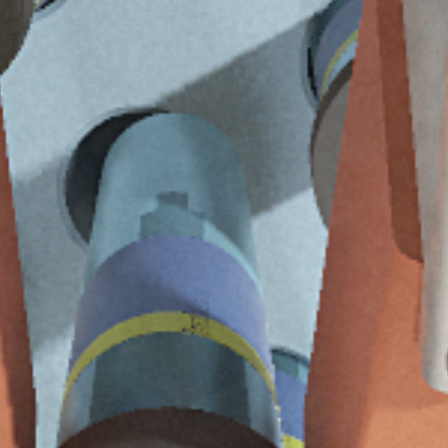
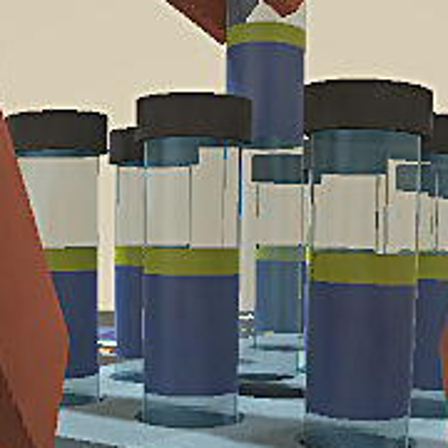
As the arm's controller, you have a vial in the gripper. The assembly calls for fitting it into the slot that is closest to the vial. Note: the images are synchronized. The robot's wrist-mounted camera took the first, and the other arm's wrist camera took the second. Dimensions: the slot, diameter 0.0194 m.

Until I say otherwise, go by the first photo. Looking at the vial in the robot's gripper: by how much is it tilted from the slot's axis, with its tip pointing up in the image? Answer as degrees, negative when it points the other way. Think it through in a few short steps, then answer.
Tip at (173, 185)
50 mm back along its center line: (171, 318)
If it were straight, that would be at (146, 303)
The difference has a component of 14.8 px down in the image
At about 10.16 px/mm, that's 14.8 / 10.16 = 1.5 mm
Its back end leans asin(1.5 / 50) = 2° that way, so its tip points up in the image
Final answer: +2
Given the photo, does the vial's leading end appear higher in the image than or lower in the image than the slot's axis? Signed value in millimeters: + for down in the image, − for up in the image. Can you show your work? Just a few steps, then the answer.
Tip at (173, 185), slot at (140, 192)
Gap along the axis ≈ 2.5 mm
Pushed straight in, it lands at (174, 180)
Its miss has a component of 12.6 px up in the image
Scale that way ≈ 8.07 px/mm
Offset = 12.6 / 8.07 = 1.6 mm
Final answer: -1.6
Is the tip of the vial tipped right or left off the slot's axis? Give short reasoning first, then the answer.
Tip at (173, 185)
50 mm back along its center line: (171, 318)
If it were straight, that would be at (146, 303)
The difference has a component of 24.7 px right
At about 10.4 px/mm, that's 24.7 / 10.4 = 2.4 mm
Its back end leans asin(2.4 / 50) = 3° that way, so its tip points left
Final answer: left
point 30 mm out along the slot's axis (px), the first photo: (120, 256)
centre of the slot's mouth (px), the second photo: (275, 390)
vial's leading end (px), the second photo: (259, 376)
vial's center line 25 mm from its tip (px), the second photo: (261, 265)
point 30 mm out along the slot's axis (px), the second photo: (278, 255)
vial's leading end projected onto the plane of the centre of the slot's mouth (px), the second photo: (258, 387)
